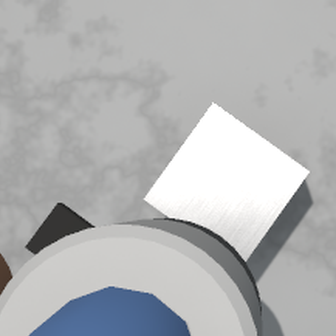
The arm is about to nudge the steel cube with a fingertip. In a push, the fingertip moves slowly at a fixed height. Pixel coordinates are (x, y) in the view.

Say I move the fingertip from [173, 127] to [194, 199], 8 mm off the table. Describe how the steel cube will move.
It slides, and turns counterclockwise by about 30° (seen from above).
